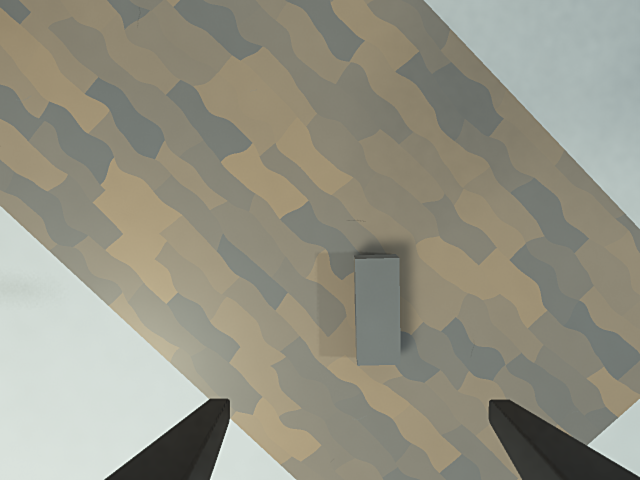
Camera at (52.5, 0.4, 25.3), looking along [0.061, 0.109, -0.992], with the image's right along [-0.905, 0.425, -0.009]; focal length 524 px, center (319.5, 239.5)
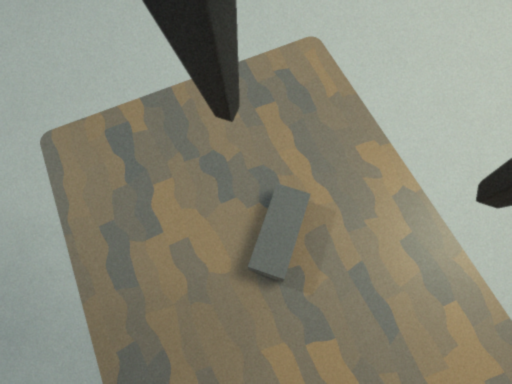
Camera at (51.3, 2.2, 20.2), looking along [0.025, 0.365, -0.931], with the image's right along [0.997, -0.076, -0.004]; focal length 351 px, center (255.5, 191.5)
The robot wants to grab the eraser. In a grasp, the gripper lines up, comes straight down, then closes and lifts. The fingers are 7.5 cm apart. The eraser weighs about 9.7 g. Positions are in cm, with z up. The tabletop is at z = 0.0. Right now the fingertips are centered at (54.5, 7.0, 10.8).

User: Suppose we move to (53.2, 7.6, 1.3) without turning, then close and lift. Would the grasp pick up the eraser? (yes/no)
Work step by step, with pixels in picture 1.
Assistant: Open fingertips: (297, 319) and (457, 320)
Their height above the table: 1.3 cm
Way in: clear.
Between the pads: nothing. They close 0.2 cm short of it.
Answer: no

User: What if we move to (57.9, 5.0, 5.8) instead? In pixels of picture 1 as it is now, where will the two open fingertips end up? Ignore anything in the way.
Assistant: (151, 342) and (345, 343)

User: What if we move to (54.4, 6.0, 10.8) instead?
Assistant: (217, 379) and (478, 380)

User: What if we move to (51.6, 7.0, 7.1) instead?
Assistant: (321, 330) and (531, 330)
